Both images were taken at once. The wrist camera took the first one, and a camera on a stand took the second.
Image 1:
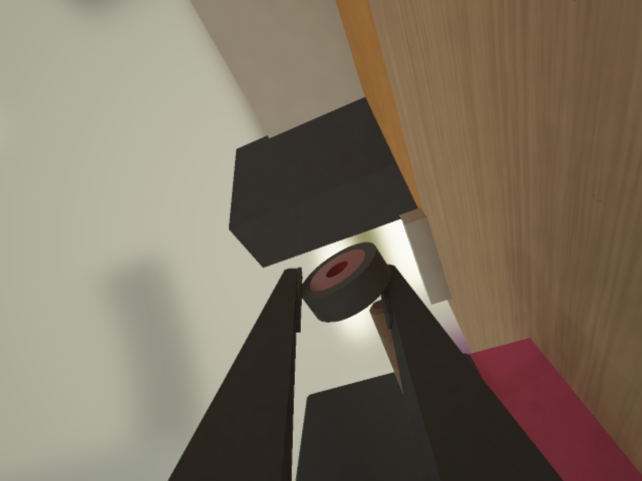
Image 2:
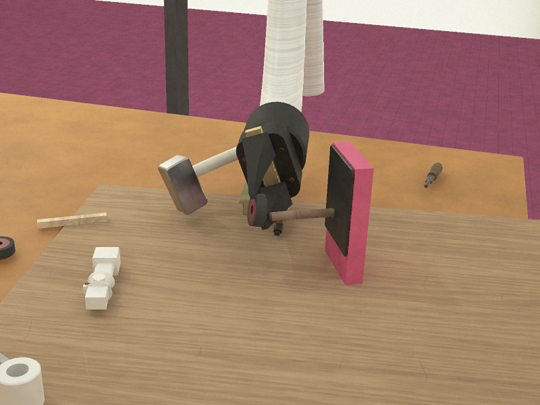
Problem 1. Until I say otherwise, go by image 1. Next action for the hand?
Swing the gripped wheel's tail end 11 degrees to the right, pivoting on its leading end. Shift the gripped wheel 7 mm to the right and 2 mm nearer to the camera. Then slide it straight on.
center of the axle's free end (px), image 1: (379, 304)
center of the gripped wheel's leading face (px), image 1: (352, 292)
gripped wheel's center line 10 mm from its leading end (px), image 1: (337, 269)
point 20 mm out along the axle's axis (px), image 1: (359, 253)
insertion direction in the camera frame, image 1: [0.38, 0.87, 0.30]
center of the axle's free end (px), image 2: (269, 216)
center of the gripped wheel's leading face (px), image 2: (262, 210)
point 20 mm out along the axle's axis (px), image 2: (248, 218)
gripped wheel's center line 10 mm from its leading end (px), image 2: (252, 209)
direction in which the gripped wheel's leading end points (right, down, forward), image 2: [0.95, 0.11, 0.29]
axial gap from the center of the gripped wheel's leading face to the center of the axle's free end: 7 mm
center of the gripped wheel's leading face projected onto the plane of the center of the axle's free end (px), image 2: (270, 210)
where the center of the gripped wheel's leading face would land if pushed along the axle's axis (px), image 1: (359, 308)
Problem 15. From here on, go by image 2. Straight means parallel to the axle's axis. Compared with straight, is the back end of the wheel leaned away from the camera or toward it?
Toward the camera
